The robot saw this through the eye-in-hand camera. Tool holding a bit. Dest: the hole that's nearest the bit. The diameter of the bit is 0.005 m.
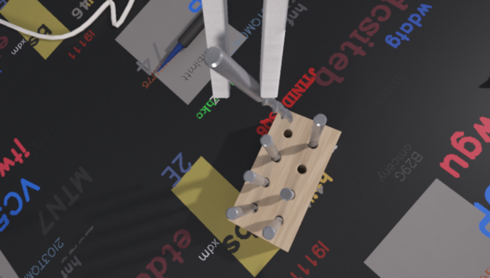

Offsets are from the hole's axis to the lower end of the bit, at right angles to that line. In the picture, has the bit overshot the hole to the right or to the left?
It has overshot to the right.
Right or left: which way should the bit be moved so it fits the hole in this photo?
left
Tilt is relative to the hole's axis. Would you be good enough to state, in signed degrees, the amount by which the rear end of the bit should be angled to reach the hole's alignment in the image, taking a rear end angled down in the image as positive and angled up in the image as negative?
-3.5°
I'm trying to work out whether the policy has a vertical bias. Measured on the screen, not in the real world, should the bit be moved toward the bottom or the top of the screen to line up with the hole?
Top
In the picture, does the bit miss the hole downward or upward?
It misses downward in the picture.
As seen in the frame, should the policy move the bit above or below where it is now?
Above
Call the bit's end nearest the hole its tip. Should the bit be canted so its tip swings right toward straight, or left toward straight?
Left
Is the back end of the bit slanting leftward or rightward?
It slants leftward.
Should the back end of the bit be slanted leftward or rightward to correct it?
It should be slanted rightward.
